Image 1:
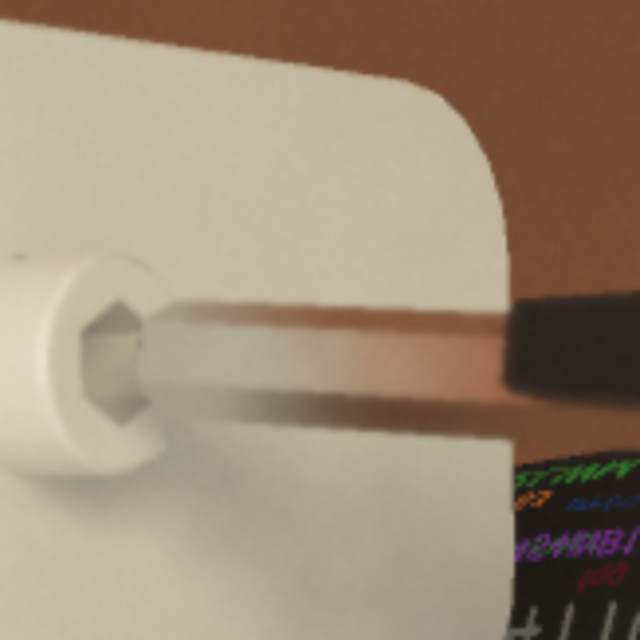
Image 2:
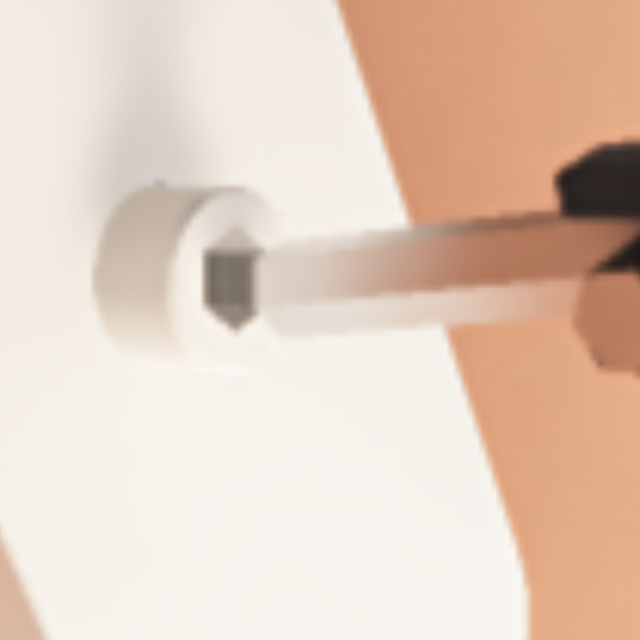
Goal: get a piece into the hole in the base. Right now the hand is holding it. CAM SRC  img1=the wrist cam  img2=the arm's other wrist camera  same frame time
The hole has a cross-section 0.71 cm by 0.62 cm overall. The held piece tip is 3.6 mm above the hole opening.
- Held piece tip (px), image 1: (163, 358)
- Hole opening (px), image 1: (120, 363)
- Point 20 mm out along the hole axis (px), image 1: (419, 352)
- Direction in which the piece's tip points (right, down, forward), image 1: [-0.87, -0.05, 0.48]
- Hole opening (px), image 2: (236, 279)
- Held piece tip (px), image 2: (279, 290)
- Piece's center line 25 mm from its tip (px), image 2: (608, 257)
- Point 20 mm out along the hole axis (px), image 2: (483, 286)
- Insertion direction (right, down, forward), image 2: [-0.82, -0.02, 0.57]
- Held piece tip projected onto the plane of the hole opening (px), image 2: (237, 288)
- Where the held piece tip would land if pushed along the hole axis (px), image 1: (112, 360)
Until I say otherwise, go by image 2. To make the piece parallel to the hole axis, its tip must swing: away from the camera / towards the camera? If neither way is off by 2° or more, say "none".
none
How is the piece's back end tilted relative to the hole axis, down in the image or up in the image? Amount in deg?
Up, 6°
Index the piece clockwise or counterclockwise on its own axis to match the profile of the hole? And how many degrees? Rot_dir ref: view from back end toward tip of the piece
Counterclockwise, 8°
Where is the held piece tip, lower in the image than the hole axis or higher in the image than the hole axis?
Lower
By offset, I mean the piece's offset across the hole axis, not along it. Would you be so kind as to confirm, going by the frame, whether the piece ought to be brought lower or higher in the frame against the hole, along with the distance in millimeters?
Higher, 0.6 mm
